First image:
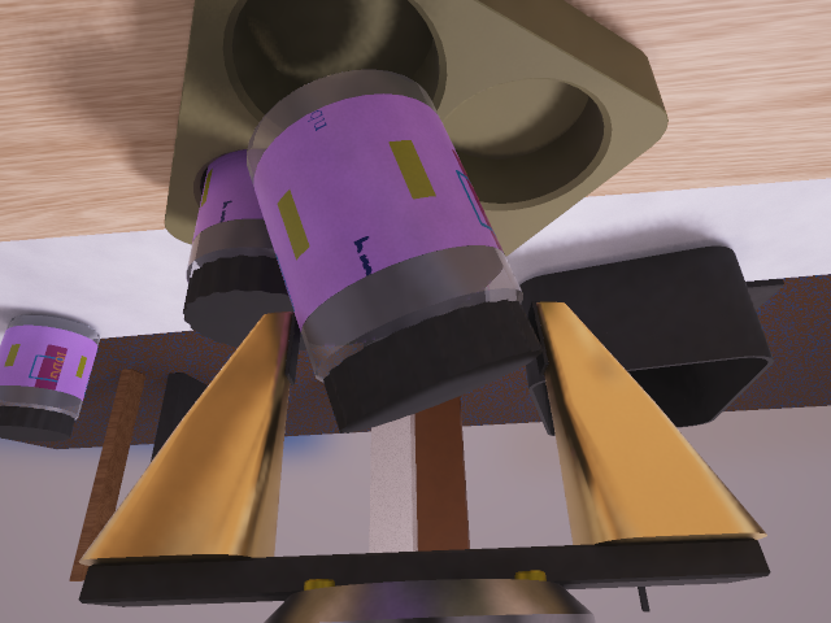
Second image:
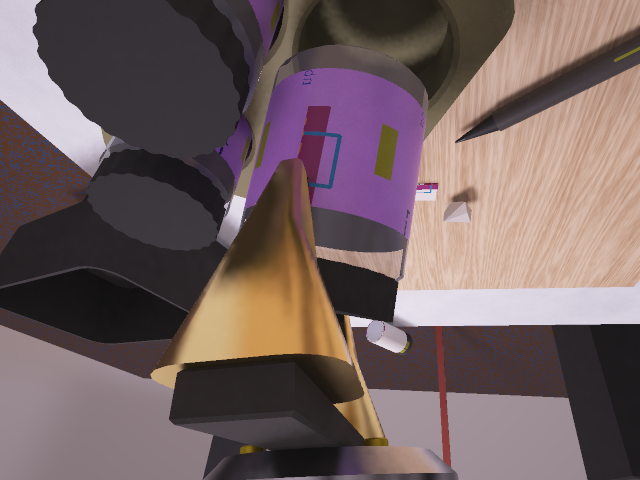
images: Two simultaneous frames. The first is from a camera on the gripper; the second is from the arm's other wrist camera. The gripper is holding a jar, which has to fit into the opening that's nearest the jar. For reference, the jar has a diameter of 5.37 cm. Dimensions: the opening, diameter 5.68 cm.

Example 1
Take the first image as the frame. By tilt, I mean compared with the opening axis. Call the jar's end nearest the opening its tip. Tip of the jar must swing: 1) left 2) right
2
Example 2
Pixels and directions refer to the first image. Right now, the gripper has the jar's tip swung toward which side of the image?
Left
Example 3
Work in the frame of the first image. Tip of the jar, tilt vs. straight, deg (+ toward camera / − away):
4.8°
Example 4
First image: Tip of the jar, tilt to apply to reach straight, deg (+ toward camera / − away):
-4.8°
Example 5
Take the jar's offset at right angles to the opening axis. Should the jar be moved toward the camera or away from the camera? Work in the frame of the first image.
toward the camera
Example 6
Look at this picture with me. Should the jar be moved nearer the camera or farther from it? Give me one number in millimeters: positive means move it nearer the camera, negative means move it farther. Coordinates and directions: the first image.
+7 mm
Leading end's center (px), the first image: [342, 142]
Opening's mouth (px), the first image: [338, 79]
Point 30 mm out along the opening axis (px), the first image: [333, 161]
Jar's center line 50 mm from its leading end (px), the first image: [406, 301]
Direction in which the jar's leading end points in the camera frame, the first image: [-0.36, -0.89, 0.27]
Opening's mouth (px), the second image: [373, 64]
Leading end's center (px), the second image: [350, 96]
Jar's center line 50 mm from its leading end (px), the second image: [324, 232]
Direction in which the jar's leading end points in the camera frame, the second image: [0.18, -0.96, 0.20]
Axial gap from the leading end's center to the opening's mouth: 16 mm
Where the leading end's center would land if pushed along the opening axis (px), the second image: [353, 69]
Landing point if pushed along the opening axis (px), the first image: [345, 100]
